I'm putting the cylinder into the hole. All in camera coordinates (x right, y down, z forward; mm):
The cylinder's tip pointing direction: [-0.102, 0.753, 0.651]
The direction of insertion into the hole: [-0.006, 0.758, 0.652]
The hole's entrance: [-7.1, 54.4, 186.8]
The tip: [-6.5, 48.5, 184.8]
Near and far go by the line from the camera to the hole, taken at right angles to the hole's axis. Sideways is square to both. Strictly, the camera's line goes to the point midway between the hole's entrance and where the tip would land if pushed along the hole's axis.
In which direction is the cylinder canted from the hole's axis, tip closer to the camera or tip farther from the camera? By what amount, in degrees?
farther, 0.4°
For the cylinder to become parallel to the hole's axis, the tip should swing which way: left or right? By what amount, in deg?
right, 5.5°
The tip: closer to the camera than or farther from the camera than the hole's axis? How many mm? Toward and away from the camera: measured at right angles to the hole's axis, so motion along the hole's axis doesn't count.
farther, 2 mm
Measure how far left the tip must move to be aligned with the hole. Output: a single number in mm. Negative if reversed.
1
